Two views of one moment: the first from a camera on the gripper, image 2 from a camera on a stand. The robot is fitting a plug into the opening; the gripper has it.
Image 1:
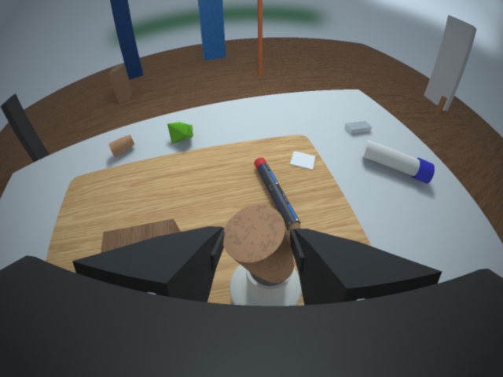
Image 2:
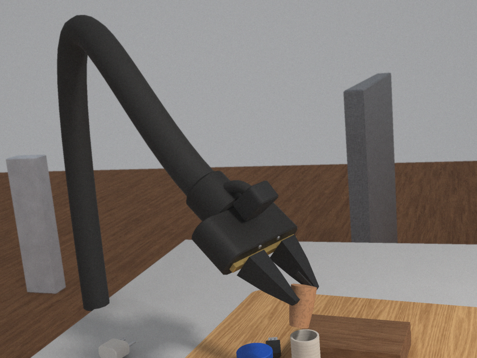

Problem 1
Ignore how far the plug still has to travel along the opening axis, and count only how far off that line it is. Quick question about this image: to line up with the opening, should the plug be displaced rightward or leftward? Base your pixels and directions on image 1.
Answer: It should be displaced leftward.
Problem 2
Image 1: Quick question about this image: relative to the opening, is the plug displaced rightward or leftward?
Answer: It's displaced rightward.
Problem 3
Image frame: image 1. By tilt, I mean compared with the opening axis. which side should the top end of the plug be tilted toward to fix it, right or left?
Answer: right
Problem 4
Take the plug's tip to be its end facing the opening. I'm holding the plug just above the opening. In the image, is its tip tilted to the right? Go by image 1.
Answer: Yes
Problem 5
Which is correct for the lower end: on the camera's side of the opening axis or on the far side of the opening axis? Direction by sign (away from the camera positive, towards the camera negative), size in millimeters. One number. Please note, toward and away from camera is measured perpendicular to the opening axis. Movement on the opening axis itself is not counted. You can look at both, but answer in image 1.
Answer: -3
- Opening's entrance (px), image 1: [269, 266]
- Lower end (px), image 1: [276, 266]
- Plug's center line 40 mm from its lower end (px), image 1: [254, 234]
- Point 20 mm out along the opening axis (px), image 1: [271, 254]
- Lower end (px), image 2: [299, 326]
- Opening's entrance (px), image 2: [304, 335]
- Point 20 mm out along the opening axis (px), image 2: [303, 318]
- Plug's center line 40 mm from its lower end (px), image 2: [303, 288]
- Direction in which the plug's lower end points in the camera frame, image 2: [-0.13, 0.99, -0.05]
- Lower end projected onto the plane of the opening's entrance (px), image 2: [299, 336]
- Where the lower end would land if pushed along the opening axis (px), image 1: [275, 272]
